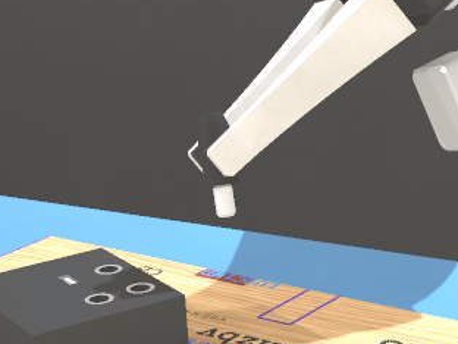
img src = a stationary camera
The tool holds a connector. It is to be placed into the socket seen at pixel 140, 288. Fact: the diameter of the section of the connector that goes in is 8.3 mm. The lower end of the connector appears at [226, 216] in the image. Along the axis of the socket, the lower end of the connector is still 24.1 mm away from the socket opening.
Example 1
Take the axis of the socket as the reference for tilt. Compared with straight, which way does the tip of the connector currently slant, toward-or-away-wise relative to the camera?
Toward the camera

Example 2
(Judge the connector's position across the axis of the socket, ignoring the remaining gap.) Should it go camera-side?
Yes.

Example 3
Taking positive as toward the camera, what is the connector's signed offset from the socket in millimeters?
-15 mm

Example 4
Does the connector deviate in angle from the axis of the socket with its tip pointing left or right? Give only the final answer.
right

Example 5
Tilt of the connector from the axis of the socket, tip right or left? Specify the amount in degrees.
right, 5°

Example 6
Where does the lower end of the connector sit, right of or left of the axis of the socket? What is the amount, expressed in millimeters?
right, 39 mm

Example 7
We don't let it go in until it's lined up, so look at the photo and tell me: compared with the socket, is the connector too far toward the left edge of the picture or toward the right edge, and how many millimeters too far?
Toward the right edge, 39 mm
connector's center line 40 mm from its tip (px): [212, 124]
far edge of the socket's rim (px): [140, 284]
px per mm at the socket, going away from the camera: 0.8
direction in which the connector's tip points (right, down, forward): [0.16, 0.99, 0.02]
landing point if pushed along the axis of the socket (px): [230, 269]
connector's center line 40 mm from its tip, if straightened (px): [220, 126]
